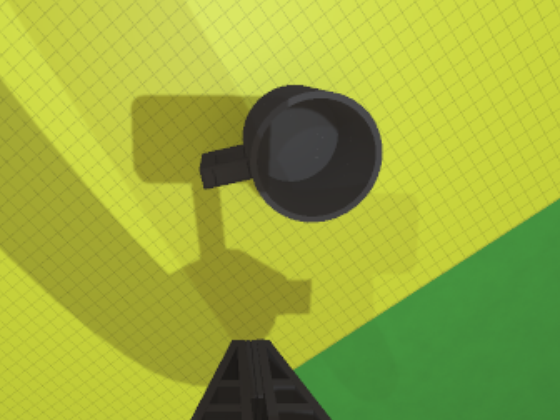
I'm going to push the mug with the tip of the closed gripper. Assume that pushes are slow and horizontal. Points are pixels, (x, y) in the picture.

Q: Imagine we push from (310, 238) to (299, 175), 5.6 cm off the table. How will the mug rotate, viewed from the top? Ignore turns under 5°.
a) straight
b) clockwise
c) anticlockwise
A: a
